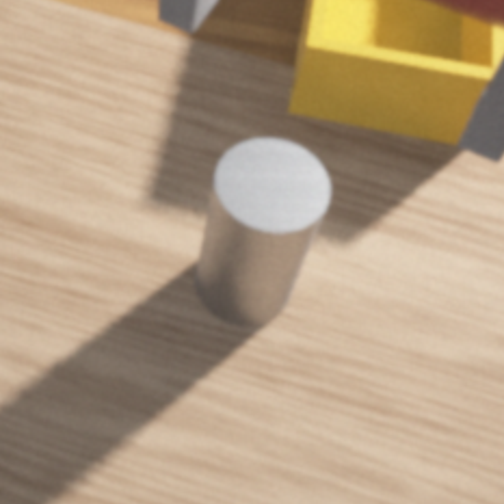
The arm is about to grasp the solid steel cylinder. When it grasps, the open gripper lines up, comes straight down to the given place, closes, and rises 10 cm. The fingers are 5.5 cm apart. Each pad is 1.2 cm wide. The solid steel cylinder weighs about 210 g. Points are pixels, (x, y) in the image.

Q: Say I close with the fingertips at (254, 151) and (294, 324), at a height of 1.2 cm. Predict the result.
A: It's held firmly, and lifts cleanly.
